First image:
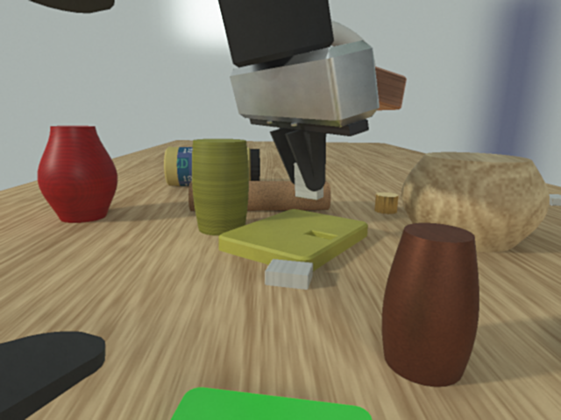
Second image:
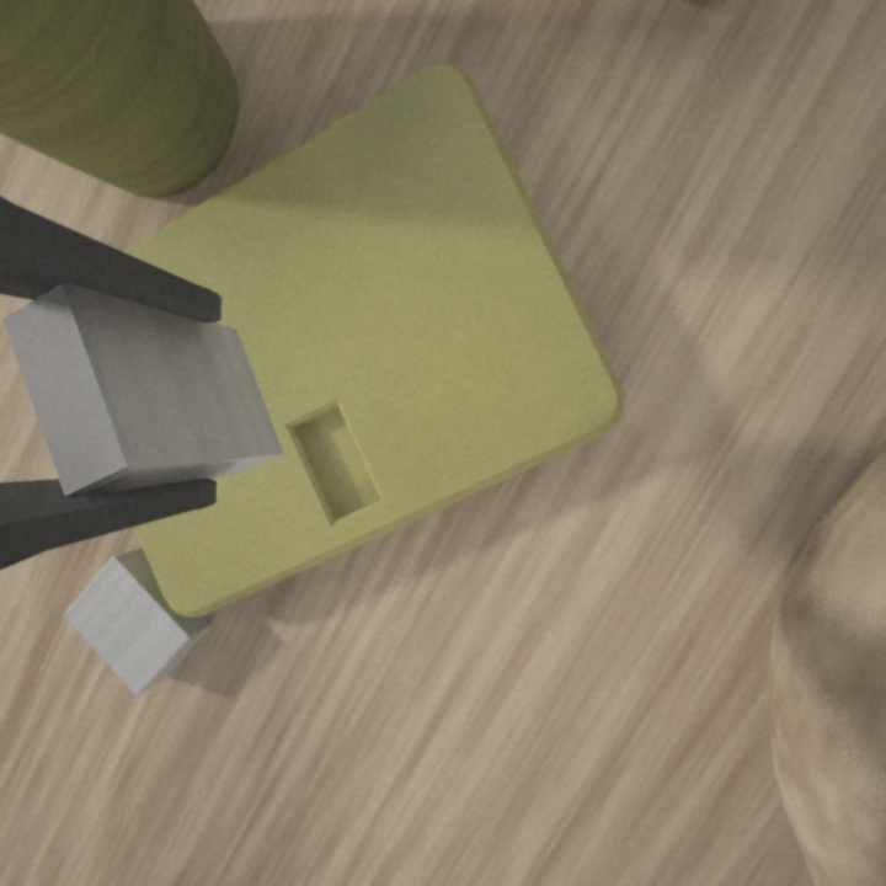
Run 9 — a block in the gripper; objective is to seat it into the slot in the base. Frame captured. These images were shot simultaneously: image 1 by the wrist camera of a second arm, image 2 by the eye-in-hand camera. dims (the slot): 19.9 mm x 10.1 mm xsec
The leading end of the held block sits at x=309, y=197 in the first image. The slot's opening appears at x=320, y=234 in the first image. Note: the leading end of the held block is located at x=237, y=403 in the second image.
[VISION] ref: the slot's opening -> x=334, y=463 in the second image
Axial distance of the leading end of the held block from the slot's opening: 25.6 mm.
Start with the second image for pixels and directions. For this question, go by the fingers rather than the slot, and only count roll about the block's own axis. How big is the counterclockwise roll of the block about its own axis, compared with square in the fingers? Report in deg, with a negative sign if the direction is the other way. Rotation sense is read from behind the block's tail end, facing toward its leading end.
25
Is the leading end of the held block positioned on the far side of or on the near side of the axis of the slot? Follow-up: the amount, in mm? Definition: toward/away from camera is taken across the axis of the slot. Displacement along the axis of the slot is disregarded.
3.9 mm to the far side
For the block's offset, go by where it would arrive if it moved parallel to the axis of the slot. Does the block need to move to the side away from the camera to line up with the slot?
No
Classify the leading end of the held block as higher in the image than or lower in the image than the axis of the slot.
higher
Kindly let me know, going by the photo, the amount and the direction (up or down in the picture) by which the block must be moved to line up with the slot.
Down, 9.9 mm
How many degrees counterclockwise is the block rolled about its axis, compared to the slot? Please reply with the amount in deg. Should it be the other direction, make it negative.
-3
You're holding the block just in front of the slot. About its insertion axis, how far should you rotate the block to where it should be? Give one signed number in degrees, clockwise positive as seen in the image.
-3°
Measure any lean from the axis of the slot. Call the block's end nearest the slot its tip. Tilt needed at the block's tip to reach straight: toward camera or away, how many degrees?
Away, 5°
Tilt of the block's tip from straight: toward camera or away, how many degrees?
Toward, 5°
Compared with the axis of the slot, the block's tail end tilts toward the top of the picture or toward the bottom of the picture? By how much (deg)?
1° down
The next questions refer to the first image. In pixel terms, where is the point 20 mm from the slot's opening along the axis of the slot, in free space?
x=322, y=207
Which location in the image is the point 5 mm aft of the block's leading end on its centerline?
x=309, y=190
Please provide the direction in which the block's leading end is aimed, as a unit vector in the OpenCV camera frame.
[0.05, 0.95, 0.30]
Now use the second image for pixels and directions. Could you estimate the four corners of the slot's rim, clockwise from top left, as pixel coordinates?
x=290, y=426, x=336, y=403, x=380, y=500, x=333, y=521
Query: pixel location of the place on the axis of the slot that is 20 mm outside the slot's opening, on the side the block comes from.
x=285, y=471
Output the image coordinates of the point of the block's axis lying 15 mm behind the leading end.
x=148, y=397
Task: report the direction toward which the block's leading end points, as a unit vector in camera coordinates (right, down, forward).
[0.24, -0.04, 0.97]
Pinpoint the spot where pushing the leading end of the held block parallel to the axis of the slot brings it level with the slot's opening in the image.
x=313, y=411
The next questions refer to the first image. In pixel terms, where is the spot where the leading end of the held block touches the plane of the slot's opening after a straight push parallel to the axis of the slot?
x=308, y=231
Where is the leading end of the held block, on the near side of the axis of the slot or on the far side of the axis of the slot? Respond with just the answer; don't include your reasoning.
far side
